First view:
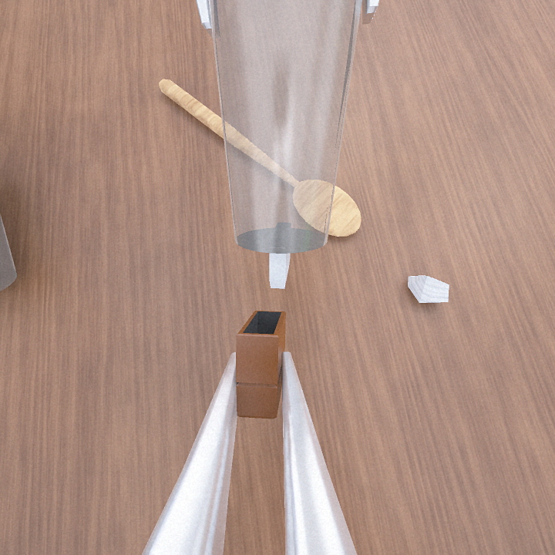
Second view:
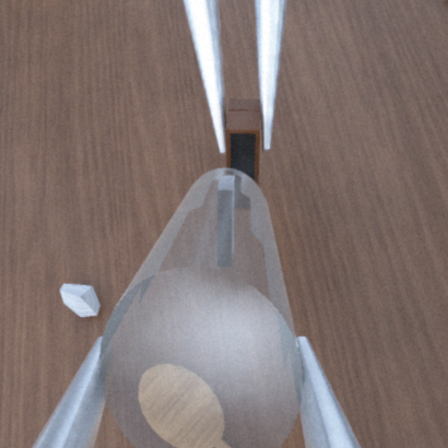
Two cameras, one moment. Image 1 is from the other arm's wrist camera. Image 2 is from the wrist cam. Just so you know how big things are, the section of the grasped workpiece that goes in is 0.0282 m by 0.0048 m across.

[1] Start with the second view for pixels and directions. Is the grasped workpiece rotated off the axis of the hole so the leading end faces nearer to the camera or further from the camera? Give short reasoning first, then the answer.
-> If it were straight, the grasped workpiece would be seen about 37° from end-on
It's seen about 25° from end-on
Its tail end leans 37 - 25 = 12° nearer to the camera, so its leading end points further from the camera
Final answer: Further
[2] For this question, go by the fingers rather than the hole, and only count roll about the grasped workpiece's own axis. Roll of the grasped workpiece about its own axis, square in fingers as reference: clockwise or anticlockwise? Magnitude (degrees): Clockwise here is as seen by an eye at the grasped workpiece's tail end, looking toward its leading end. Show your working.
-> Across its leading end, its midline runs from (222, 209) to (234, 209)
Square in the fingers, that would run from (222, 209) to (234, 209)
So it's rolled about 0°
Final answer: 0 degrees
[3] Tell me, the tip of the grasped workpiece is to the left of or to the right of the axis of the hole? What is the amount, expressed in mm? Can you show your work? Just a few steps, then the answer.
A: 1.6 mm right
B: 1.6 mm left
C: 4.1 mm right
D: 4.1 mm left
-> Leading end at (228, 209), hole at (242, 172)
Gap along the axis ≈ 14.2 mm
Pushed straight in, it lands at (230, 186)
Its miss has a component of 11.0 px to the left
Scale that way ≈ 2.71 px/mm
Offset = 11.0 / 2.71 = 4.1 mm
Final answer: D
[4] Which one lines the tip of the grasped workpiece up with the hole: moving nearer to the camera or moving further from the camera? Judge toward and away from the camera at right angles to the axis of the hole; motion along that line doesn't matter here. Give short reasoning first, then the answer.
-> The second view: leading end at (228, 209), hole at (242, 172)
The first view: leading end at (280, 276), hole at (264, 321)
Let g be the gap along the axis, d the offset away from the second view's camera, and s the offset to the right in the second view
s ≈ -4.0 mm
In the second view it looks 13.1 mm out along the axis: 0.54 g + 0.84 d + 0.02 s = 13.1
In the first view it looks 15.1 mm out along the axis: 0.98 g + 0.22 d + 0.04 s = 15.1
Solving: g = 14.1 mm, d = 6.6 mm
Final answer: Nearer
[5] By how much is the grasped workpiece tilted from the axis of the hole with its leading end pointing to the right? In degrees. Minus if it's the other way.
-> +1
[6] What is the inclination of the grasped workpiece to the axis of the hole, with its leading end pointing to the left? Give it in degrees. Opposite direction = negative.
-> -1
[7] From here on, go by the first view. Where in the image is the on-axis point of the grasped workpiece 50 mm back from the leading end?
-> (283, 114)
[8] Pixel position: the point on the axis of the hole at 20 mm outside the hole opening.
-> (265, 259)
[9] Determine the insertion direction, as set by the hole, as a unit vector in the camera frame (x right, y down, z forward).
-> [-0.02, 0.99, 0.10]
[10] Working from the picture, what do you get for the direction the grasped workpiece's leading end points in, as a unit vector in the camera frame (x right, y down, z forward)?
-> [-0.02, 0.95, 0.30]
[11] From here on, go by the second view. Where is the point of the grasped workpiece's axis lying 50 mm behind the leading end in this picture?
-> (215, 288)
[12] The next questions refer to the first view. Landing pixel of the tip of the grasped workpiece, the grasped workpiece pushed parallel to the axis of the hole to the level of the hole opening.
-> (279, 317)
